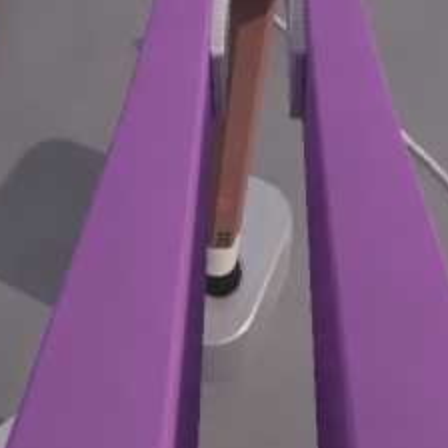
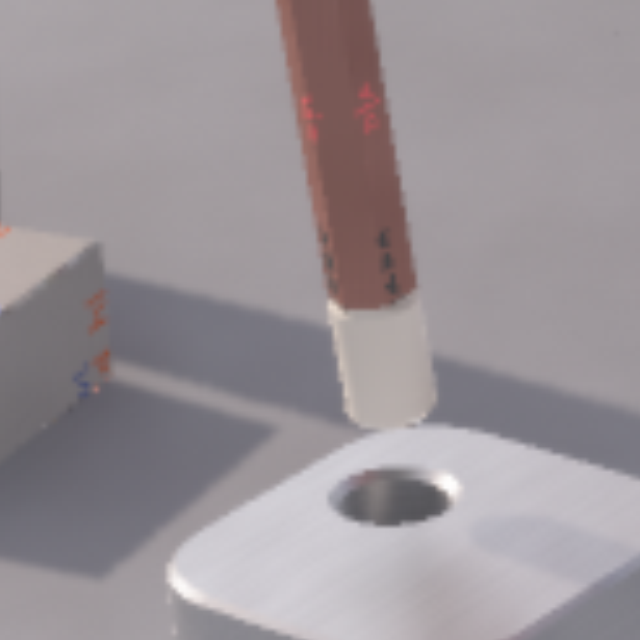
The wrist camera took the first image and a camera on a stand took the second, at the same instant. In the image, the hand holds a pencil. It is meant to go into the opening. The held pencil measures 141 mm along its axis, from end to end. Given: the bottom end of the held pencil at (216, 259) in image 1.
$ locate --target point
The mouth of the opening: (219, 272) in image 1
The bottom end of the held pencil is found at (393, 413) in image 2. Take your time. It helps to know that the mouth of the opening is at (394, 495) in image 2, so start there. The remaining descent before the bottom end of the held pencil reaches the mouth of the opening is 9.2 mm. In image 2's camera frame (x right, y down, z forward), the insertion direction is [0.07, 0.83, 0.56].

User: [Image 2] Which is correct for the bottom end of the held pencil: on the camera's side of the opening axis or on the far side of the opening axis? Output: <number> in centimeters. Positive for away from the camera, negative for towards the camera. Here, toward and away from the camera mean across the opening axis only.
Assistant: 0.04
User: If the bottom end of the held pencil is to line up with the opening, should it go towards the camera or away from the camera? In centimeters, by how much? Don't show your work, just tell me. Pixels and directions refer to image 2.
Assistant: towards, 0.04 cm
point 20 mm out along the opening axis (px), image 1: (216, 239)
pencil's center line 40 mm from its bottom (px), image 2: (332, 56)
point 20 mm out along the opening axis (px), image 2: (385, 320)
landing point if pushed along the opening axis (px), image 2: (397, 493)
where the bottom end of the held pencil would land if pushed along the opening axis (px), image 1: (218, 274)
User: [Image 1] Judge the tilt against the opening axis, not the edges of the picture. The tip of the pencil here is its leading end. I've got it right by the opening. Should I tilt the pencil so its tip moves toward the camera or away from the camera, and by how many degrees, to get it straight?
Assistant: Tip away from the camera, 2°
